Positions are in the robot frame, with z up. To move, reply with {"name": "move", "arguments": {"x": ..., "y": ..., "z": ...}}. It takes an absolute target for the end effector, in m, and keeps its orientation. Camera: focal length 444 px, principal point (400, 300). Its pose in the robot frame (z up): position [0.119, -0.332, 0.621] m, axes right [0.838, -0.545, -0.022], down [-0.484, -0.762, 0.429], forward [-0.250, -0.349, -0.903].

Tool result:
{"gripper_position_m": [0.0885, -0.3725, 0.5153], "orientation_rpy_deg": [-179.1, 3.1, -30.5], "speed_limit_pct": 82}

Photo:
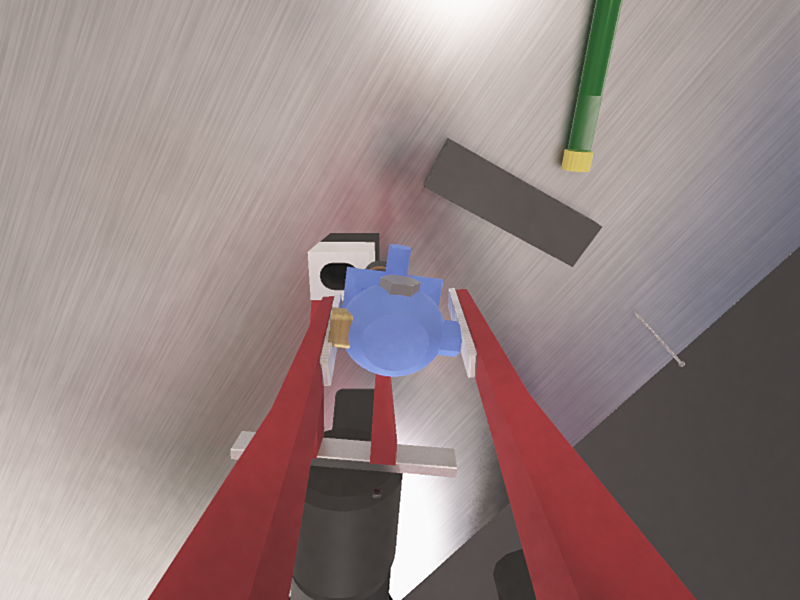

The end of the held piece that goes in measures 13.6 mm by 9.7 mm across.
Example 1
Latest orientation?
[-179.1, 3.1, -30.5]

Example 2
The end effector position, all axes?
[0.0885, -0.3725, 0.5153]
